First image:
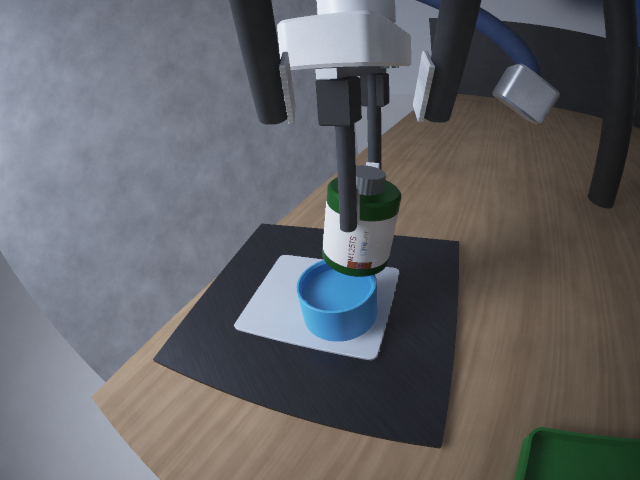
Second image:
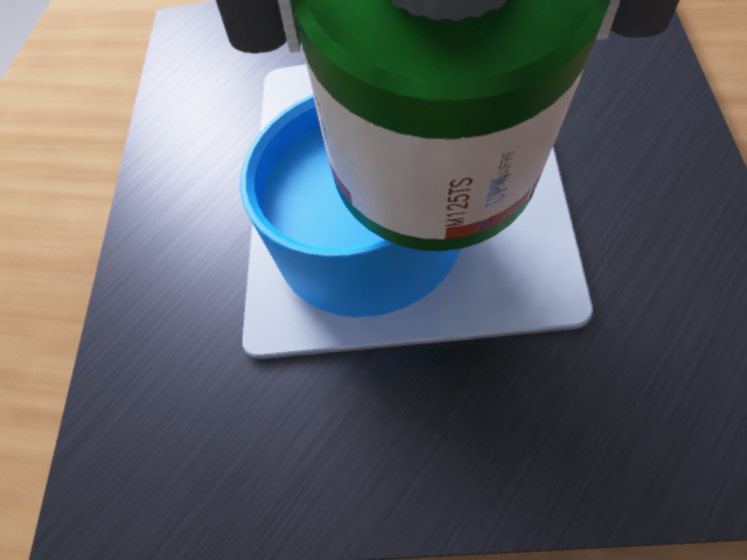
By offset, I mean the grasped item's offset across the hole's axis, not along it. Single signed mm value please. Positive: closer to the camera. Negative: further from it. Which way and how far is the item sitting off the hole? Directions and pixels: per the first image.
-19.9
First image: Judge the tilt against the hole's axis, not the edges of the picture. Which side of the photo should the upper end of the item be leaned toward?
The left.
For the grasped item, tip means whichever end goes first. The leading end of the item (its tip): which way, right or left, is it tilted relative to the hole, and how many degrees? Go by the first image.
Left, 11°
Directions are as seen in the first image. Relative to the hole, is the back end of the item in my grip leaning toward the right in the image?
Yes
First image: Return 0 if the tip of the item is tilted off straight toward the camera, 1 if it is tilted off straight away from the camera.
0
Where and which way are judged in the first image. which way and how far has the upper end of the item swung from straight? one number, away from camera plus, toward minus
+2°
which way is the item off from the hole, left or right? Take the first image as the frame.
right
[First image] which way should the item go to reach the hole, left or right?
left
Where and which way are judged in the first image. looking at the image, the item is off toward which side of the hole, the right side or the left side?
the right side
